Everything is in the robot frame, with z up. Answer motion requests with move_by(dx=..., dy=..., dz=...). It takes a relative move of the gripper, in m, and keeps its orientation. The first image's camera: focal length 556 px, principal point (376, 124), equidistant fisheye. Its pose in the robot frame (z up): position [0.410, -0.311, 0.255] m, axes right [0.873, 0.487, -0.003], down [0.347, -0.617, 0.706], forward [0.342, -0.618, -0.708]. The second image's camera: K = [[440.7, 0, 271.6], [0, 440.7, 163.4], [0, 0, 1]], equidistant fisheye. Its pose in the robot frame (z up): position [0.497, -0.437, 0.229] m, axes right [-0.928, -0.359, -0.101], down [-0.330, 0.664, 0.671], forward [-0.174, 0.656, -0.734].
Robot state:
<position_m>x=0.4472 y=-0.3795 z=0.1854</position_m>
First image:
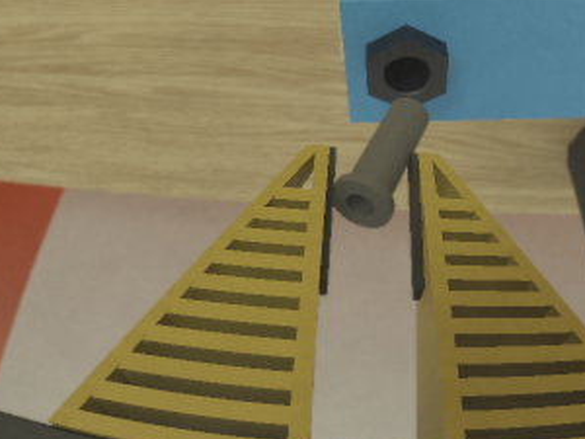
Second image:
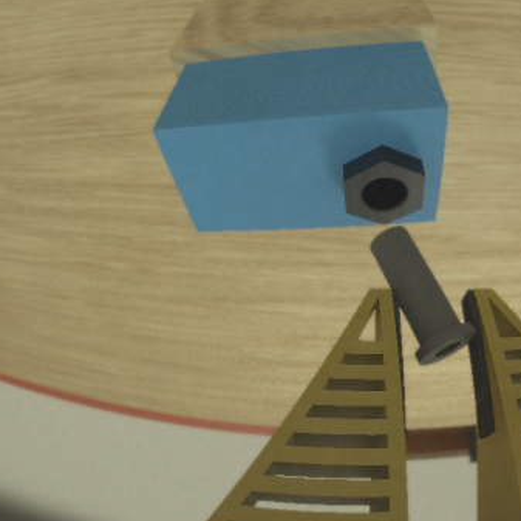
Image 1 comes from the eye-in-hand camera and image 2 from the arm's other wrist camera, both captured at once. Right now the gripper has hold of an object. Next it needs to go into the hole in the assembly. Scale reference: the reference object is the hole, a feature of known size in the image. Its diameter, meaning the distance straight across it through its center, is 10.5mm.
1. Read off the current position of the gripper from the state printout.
x=0.4472 y=-0.3795 z=0.1854
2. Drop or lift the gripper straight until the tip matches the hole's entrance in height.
move_by(dx=0.0000, dy=0.0000, dz=-0.0126)
